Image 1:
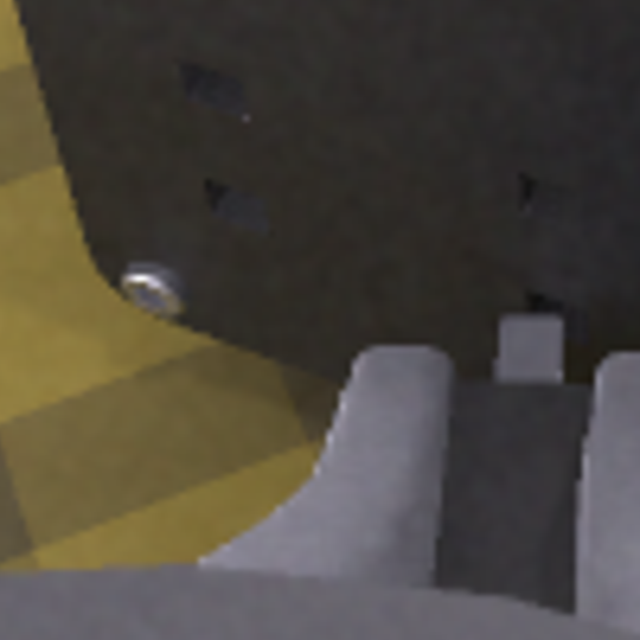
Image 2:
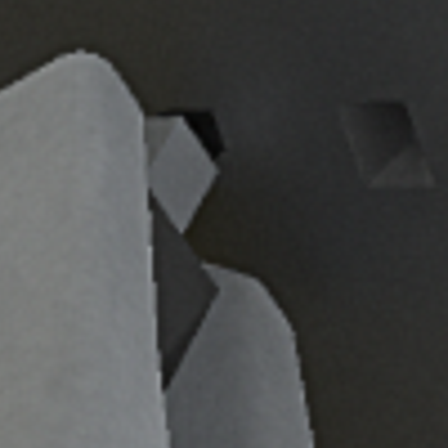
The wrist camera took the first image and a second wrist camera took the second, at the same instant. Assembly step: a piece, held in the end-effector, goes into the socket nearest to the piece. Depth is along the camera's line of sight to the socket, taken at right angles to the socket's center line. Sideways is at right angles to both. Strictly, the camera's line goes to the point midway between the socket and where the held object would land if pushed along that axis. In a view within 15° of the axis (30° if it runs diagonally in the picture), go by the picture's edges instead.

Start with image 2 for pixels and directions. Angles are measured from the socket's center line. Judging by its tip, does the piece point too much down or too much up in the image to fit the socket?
up

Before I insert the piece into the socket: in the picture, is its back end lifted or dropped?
Dropped

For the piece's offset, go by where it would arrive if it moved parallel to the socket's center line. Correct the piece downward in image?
Yes

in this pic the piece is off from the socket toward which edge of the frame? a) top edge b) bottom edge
a

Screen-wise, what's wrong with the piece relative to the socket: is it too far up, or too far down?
It's too far up on the screen.
